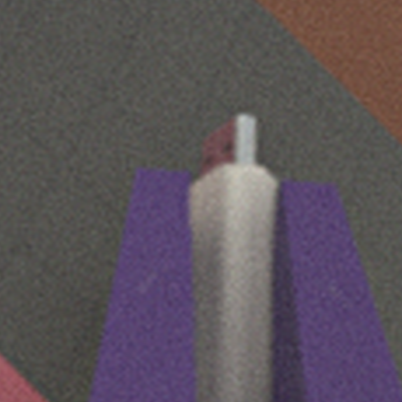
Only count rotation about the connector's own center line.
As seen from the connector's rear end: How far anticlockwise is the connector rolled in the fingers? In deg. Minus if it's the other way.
-26
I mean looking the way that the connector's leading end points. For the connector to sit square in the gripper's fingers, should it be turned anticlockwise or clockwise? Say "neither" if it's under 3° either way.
anticlockwise
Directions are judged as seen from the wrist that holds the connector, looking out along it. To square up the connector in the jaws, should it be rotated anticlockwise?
yes
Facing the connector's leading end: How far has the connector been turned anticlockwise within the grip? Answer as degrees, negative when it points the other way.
26
